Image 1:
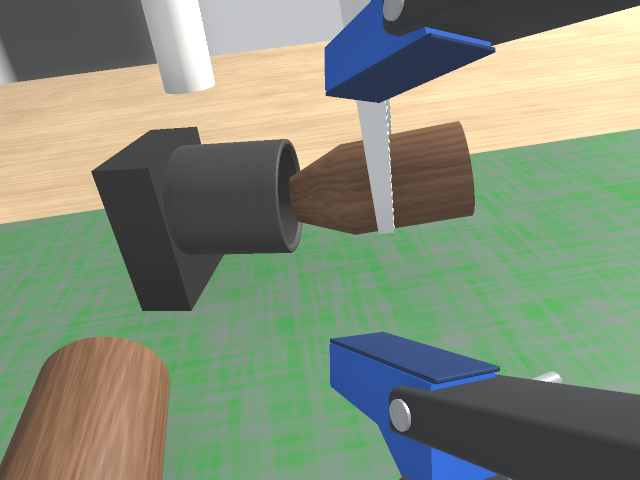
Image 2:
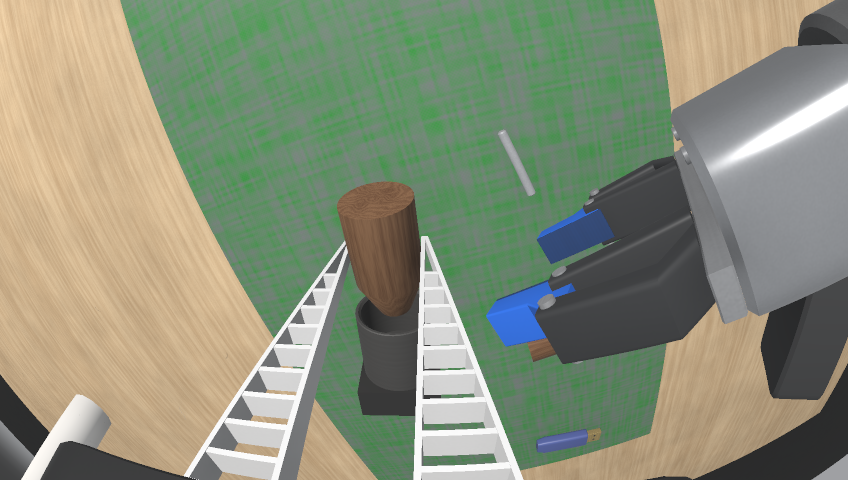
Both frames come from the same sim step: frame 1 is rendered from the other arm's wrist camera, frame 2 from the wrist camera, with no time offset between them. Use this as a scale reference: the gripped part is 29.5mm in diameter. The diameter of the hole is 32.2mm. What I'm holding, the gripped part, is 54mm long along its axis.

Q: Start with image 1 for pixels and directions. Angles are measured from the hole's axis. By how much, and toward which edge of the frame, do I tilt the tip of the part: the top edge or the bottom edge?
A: 7.7° toward the top edge
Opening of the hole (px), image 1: x=291, y=196
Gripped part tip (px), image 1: x=295, y=199
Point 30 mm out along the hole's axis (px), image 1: x=383, y=192
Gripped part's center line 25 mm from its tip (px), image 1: x=370, y=185
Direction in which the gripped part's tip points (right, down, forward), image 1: [-0.97, 0.16, 0.17]
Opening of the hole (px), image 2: x=395, y=308
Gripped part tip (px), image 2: x=395, y=304
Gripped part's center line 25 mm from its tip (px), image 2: x=387, y=261
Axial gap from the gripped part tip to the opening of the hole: 1 mm
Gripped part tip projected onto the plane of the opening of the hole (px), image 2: x=395, y=306
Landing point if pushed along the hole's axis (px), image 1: x=292, y=199

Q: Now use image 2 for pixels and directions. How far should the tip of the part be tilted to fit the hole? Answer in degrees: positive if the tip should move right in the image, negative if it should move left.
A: -4.6°

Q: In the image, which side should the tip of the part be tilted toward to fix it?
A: Left
